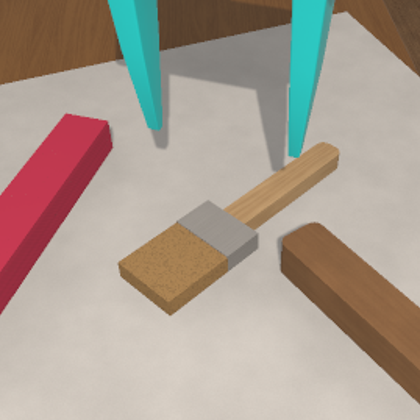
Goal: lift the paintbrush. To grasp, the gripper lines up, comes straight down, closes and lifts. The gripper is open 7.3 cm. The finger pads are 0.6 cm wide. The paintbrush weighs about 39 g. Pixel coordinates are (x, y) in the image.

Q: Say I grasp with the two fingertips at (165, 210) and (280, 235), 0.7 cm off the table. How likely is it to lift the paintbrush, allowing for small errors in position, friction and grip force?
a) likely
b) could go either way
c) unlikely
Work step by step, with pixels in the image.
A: Way in: clear.
The fingers overlap it by 0.6 cm from their tips.
Width at the pads: 3.6 cm
Once gripped, the pads press on it about 25° from head-on.
Weight: about 39 g
Center of mass: (230, 225), 0.4 cm horizontally from the middle of where it's gripped
The pads can hold that.
Answer: a
